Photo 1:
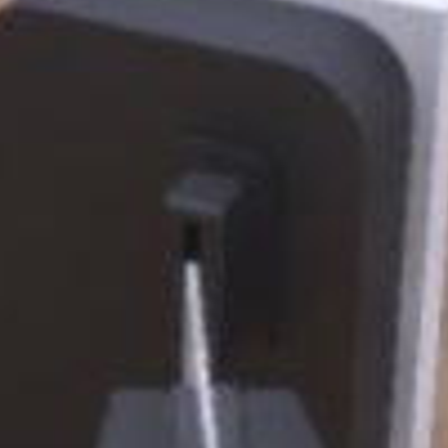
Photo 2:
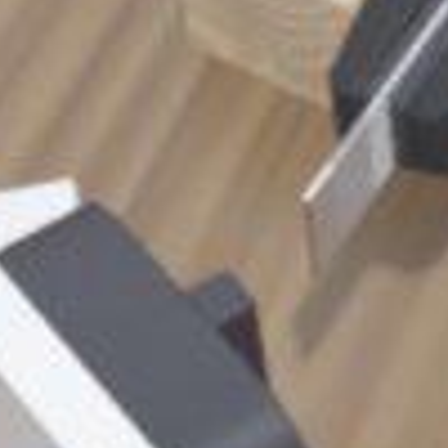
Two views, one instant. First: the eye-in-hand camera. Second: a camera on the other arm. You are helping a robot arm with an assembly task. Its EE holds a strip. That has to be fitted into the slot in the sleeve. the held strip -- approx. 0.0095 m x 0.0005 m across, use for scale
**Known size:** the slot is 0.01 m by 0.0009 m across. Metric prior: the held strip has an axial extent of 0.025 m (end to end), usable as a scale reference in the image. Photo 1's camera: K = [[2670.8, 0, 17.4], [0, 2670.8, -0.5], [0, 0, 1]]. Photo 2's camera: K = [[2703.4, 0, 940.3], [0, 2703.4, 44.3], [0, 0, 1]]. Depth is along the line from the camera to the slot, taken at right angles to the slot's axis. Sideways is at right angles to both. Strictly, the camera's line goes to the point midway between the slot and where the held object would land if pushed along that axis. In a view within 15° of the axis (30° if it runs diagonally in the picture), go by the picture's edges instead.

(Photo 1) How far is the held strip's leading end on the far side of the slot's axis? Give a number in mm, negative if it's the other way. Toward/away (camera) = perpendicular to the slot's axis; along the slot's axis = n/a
-4.1
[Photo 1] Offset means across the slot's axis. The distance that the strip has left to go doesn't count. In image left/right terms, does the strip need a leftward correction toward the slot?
Yes
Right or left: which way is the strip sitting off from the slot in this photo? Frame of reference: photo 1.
right
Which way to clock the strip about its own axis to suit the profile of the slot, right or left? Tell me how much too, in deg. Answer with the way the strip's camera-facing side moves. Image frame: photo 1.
0°
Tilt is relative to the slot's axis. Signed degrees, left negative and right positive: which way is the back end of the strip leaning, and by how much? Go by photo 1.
+23°
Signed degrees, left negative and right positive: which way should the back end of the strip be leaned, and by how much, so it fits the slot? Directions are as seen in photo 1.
-23°
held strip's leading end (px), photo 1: (189, 325)
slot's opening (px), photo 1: (188, 288)
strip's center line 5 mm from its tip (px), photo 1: (193, 366)
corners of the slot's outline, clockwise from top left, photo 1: (184, 225), (196, 228), (192, 350), (180, 346)
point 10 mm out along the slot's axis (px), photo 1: (128, 355)
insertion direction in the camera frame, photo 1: [0.46, -0.37, 0.81]
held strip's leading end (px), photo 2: (310, 238)
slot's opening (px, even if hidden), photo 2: (251, 337)
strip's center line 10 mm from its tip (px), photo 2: (369, 155)
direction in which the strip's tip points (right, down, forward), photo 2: [-0.34, 0.65, -0.68]
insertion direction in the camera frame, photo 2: [-0.73, 0.45, -0.51]
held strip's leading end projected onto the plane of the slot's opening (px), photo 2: (222, 289)
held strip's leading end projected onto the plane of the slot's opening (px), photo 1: (237, 270)
